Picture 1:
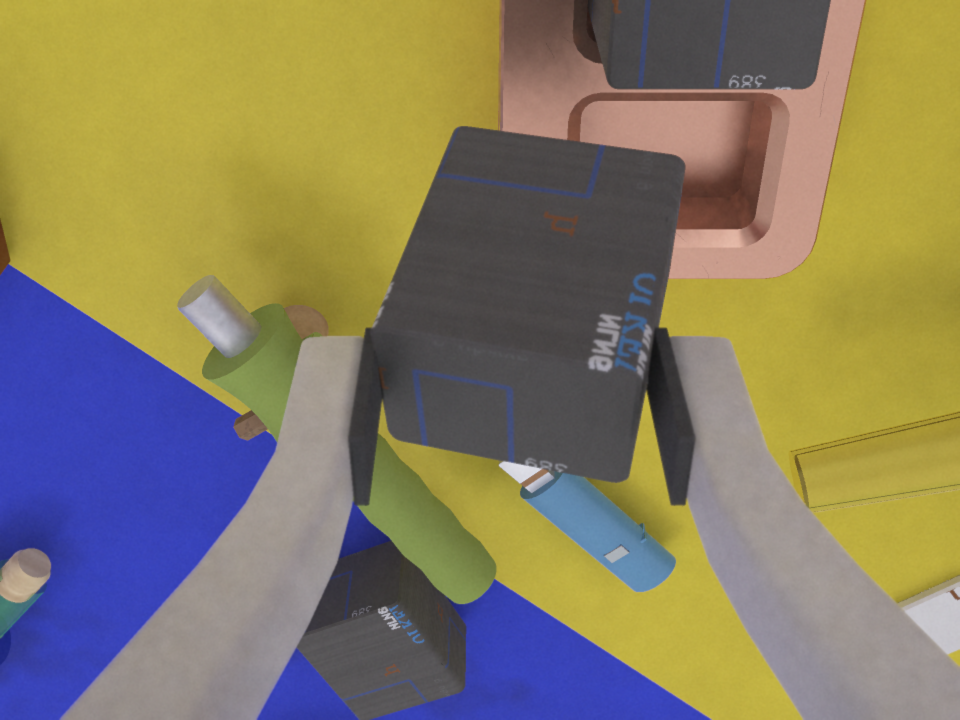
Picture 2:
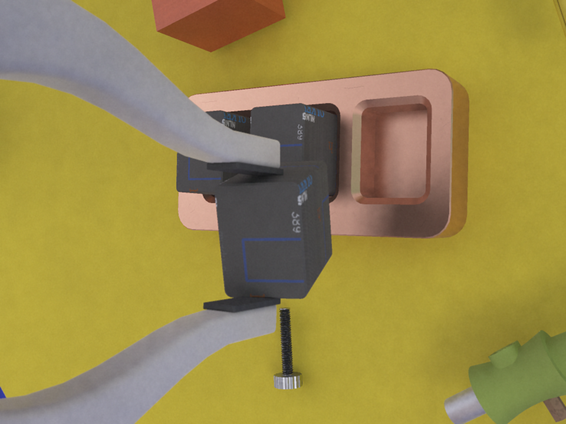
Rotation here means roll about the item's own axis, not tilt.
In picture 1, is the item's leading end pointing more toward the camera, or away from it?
away
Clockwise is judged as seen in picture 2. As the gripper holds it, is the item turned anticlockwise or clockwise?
anticlockwise
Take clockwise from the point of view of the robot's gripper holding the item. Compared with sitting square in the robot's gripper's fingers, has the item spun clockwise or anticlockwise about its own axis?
anticlockwise
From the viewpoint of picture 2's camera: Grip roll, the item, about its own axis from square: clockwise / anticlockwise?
anticlockwise
